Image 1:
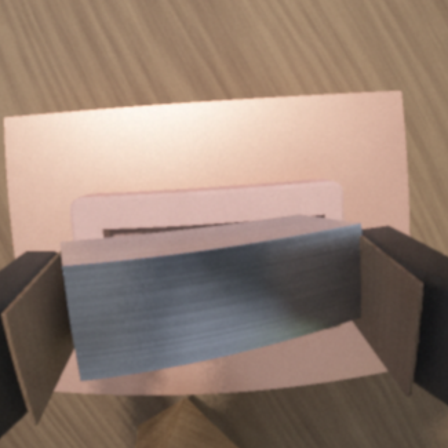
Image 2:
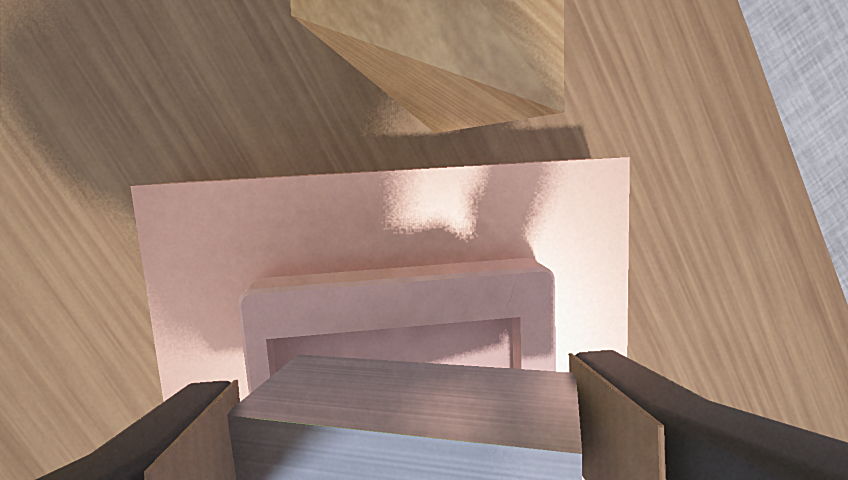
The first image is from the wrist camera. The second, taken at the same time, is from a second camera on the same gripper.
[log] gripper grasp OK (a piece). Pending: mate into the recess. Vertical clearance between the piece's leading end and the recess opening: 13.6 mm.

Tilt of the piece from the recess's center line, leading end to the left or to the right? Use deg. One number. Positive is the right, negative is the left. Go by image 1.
-21
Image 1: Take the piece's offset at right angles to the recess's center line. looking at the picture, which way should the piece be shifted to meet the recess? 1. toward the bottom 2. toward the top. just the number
1
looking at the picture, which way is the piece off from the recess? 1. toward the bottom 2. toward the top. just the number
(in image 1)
2
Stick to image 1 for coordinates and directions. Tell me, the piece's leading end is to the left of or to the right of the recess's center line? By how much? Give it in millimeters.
5.0 mm left
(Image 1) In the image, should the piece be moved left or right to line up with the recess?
Right
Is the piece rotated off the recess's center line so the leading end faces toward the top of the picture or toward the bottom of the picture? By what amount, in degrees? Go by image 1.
3° down
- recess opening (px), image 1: (216, 264)
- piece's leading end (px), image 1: (192, 273)
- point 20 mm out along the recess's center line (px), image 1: (216, 289)
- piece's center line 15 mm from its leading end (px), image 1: (218, 290)
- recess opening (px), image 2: (399, 372)
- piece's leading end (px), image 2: (428, 409)
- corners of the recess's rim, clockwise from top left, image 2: (265, 339), (520, 316), (522, 402), (276, 428)
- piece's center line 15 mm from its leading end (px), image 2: (404, 458)
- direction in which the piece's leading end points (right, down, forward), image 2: [0.27, -0.19, 0.95]
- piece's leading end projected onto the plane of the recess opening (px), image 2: (421, 378)
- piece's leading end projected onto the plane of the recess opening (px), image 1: (195, 257)
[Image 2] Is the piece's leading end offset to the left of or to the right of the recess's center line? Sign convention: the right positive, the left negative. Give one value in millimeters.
4.7
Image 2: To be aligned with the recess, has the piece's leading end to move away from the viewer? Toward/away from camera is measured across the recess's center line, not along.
no
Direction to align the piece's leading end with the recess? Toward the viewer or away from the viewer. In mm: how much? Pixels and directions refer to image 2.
2.3 mm toward
